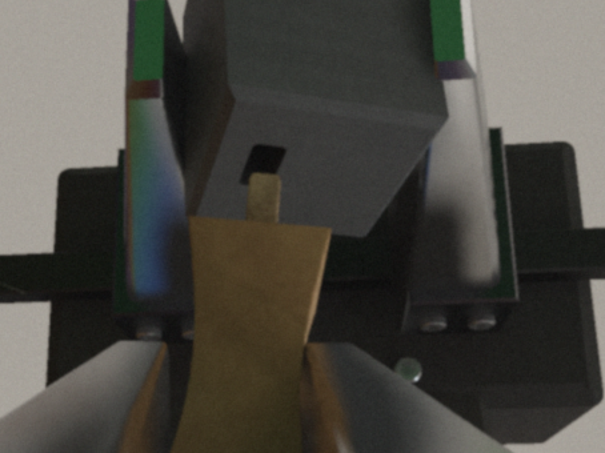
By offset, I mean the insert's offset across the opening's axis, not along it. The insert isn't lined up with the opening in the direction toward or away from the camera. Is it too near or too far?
Too near
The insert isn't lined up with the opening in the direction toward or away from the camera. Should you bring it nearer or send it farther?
Farther
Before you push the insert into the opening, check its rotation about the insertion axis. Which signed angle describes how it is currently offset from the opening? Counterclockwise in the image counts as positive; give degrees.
+13.6°
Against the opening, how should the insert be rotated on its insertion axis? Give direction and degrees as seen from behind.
Clockwise 13.6°
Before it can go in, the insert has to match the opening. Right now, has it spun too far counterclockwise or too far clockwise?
counterclockwise
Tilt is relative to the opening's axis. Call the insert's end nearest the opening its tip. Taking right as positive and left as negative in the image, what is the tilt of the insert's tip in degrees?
7.4°
